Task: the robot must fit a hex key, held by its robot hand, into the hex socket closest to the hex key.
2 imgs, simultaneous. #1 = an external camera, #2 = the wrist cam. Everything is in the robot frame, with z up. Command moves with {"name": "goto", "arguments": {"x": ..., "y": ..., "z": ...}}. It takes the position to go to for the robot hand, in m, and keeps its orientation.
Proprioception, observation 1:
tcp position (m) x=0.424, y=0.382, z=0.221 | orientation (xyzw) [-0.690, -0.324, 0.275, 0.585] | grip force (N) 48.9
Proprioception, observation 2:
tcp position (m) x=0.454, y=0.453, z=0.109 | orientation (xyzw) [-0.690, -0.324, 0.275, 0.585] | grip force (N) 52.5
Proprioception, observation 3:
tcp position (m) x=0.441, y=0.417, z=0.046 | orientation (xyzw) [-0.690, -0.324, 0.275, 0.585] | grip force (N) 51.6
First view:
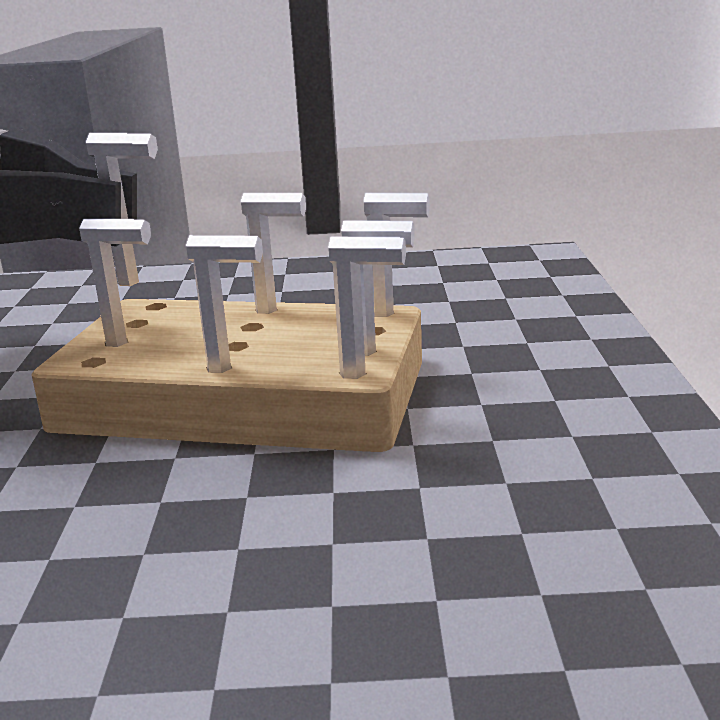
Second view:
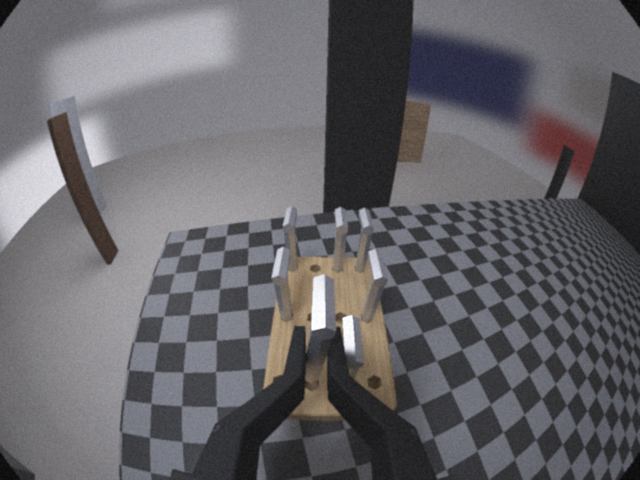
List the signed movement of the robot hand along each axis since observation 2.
x=-0.013, y=-0.036, z=-0.063

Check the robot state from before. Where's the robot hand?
x=0.441, y=0.417, z=0.046

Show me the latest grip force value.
51.6 N
